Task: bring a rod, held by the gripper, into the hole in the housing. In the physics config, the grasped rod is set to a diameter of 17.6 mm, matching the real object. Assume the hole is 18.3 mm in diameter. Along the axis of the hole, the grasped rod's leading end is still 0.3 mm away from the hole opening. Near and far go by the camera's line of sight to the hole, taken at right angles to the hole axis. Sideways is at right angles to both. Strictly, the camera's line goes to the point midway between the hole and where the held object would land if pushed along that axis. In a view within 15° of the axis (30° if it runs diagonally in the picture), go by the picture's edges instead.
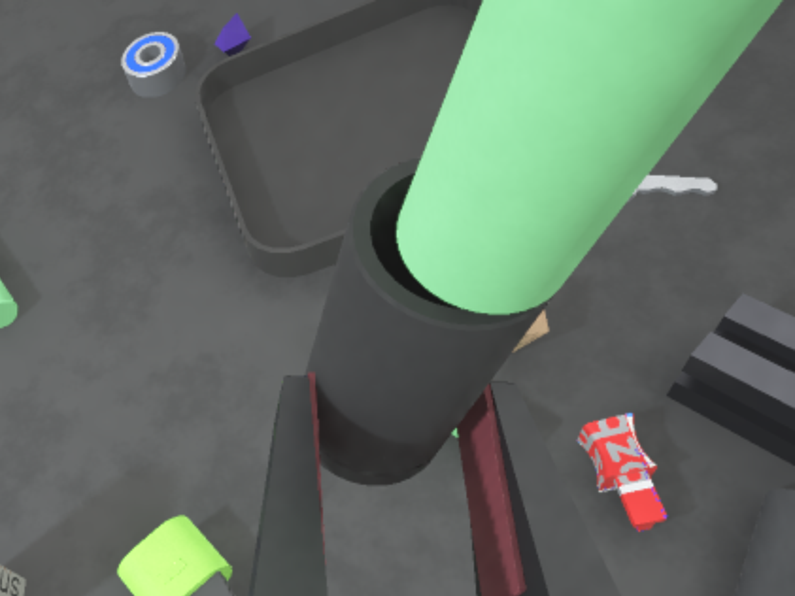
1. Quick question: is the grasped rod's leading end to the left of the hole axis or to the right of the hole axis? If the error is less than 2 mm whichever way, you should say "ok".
right
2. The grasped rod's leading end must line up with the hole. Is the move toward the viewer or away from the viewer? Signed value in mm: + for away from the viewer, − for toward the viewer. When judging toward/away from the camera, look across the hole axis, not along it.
0.4
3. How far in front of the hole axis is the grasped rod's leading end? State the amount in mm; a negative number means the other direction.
0.4
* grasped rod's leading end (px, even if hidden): [480, 246]
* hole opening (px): [458, 235]
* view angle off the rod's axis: 43 deg
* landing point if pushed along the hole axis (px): [479, 248]
